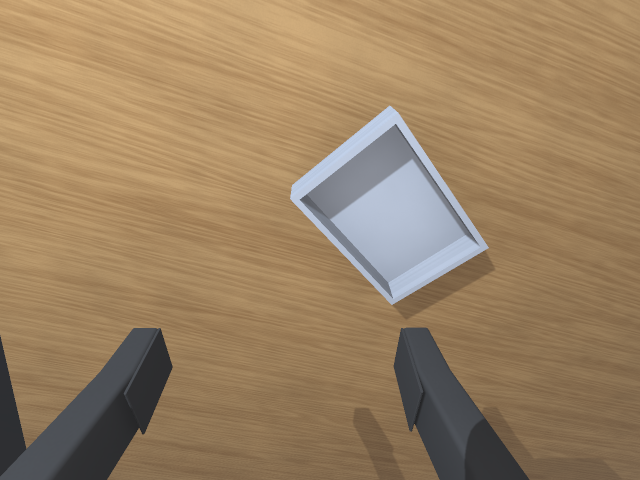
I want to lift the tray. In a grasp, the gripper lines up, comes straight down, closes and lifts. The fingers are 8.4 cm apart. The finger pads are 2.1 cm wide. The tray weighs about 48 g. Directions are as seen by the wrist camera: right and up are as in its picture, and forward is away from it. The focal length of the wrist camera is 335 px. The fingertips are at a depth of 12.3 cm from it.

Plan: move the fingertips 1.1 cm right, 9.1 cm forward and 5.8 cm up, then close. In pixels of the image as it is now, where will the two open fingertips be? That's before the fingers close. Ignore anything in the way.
[250, 209] and [381, 211]

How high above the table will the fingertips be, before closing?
1.4 cm

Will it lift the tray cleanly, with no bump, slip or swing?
Yes.
